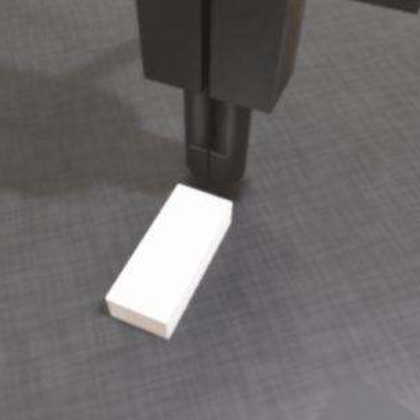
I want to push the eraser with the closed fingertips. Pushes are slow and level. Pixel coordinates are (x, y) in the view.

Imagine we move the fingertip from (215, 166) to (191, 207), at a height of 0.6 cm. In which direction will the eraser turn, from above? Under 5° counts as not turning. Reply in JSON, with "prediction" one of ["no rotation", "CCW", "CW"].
{"prediction": "no rotation"}
